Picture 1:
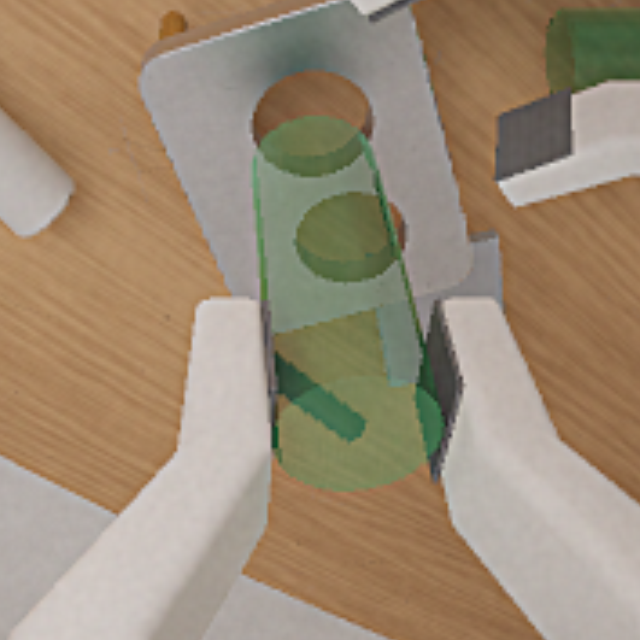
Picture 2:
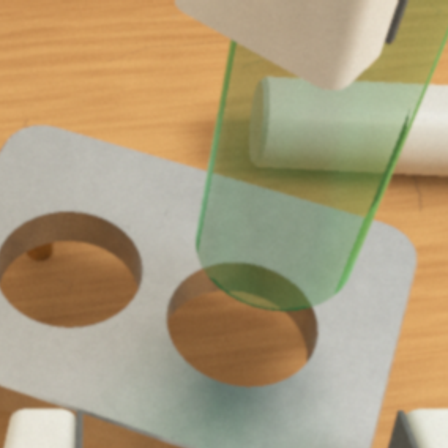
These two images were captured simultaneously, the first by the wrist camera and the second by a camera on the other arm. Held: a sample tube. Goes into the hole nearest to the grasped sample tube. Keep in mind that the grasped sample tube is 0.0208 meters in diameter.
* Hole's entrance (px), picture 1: (312, 125)
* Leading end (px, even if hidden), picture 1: (313, 166)
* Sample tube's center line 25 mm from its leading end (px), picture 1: (329, 259)
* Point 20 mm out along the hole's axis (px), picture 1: (323, 186)
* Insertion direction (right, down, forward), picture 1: [0.01, -0.62, 0.78]
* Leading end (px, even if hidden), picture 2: (273, 251)
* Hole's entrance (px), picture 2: (242, 322)
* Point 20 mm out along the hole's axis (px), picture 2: (268, 231)
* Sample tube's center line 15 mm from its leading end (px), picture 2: (296, 170)
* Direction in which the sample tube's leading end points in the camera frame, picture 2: [-0.02, 0.52, 0.86]
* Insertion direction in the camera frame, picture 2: [-0.03, 0.52, 0.85]
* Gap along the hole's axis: 15.5 mm
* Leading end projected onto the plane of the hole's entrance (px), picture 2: (252, 319)
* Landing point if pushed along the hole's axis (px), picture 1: (305, 121)
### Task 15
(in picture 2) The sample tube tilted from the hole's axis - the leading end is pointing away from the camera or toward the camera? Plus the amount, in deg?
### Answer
Away, 1 deg
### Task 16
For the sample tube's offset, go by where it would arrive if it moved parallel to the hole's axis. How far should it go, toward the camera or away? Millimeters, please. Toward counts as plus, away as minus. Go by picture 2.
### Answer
+0.9 mm
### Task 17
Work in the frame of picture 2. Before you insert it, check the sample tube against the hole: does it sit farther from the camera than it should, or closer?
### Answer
Farther
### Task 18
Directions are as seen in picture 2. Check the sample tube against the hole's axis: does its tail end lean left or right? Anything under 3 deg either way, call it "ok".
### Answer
ok
